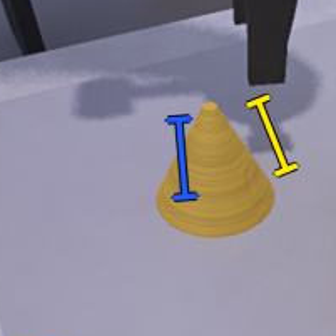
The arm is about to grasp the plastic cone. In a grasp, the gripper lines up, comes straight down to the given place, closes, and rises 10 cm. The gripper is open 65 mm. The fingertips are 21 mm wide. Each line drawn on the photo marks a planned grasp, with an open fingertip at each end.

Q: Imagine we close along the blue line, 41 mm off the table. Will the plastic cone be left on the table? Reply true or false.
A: true
